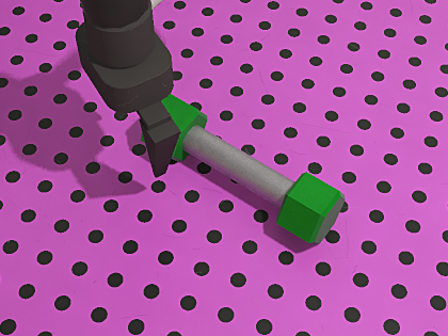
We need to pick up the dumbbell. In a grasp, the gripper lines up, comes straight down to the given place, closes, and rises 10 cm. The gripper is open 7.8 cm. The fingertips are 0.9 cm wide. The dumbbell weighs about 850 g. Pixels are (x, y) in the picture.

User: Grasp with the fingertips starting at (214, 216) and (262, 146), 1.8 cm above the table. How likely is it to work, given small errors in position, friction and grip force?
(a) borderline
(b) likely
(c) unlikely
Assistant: b
